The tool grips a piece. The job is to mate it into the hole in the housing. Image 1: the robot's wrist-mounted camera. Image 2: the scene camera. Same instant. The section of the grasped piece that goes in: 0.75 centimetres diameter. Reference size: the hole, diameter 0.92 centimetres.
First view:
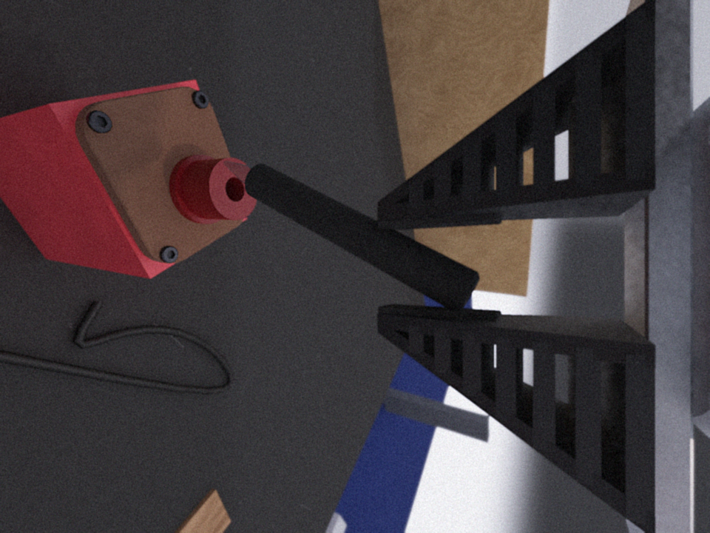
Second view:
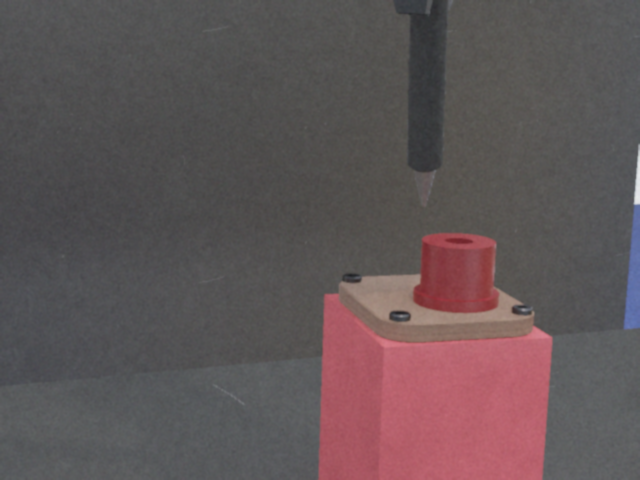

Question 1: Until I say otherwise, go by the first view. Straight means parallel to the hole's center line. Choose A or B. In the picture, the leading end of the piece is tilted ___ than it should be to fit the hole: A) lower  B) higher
B
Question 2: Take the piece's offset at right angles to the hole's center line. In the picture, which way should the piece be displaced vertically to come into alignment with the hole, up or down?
Down
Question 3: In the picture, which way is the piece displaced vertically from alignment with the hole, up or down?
Up
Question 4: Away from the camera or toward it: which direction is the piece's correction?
Away from the camera.
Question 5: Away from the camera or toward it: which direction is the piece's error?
Toward the camera.
